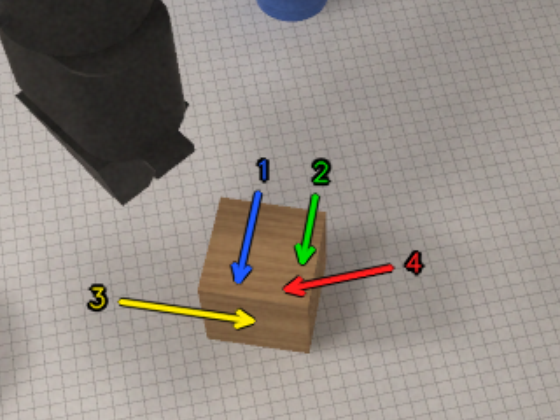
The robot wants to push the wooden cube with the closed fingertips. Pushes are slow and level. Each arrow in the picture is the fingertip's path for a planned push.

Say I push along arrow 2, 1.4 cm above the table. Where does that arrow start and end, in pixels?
From (315, 196) to (302, 261)

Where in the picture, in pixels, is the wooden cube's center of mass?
(265, 276)

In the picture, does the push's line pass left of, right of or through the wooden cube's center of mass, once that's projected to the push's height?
Right of it

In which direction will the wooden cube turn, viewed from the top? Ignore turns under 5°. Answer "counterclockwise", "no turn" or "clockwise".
clockwise
